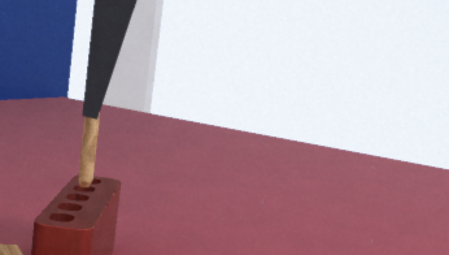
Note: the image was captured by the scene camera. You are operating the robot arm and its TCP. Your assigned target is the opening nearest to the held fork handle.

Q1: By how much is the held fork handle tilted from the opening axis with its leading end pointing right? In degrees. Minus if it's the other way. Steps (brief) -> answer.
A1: Leading end at (84, 185)
30 mm back along its center line: (90, 135)
If it were straight, that would be at (90, 135)
The difference has a component of 0.0 px right
At about 1.72 px/mm, that's 0.0 / 1.72 = 0.0 mm
Its rear end leans asin(0.0 / 30) = 0° that way
Final answer: 0
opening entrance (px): (70, 206)
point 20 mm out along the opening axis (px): (73, 173)
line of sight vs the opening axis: 77 degrees
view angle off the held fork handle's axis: 79 degrees
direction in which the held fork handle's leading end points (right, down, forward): [-0.12, 0.97, 0.21]
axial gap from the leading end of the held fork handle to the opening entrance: 13.7 mm
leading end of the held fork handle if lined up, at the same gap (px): (72, 184)
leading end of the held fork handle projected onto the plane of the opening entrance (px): (82, 208)
